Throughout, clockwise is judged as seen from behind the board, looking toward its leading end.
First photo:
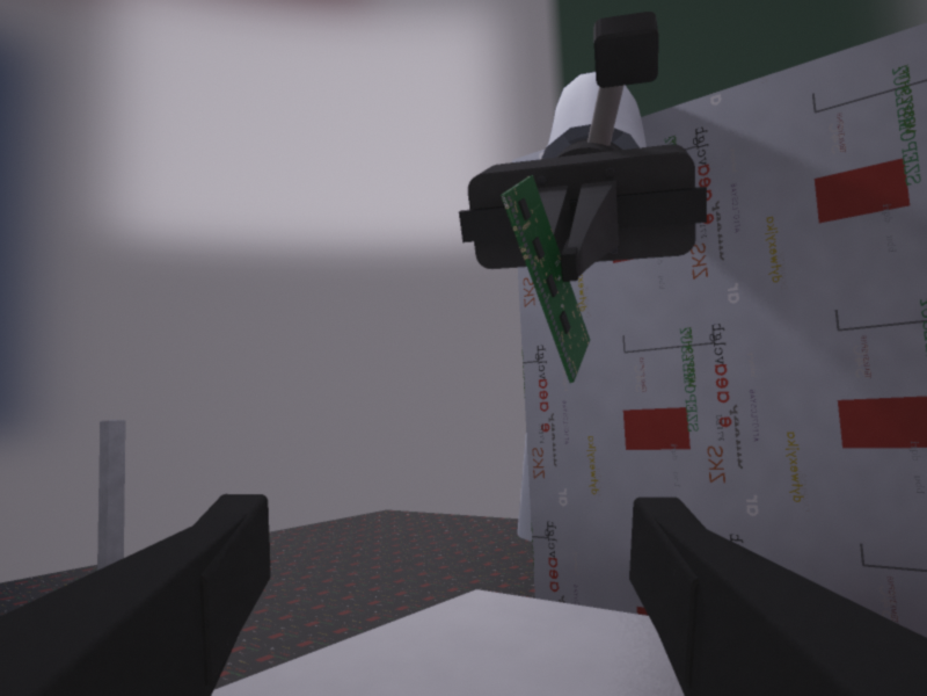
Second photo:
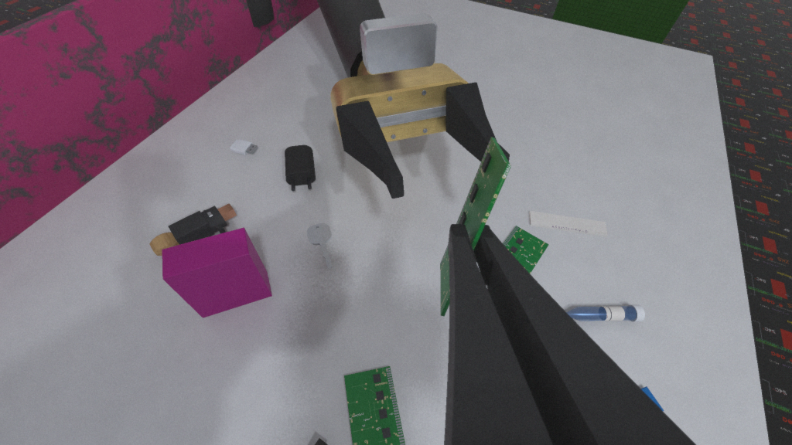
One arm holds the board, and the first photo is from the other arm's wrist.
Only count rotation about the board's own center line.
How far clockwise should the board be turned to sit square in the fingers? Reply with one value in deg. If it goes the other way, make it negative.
-14.5
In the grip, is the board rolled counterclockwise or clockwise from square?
Clockwise
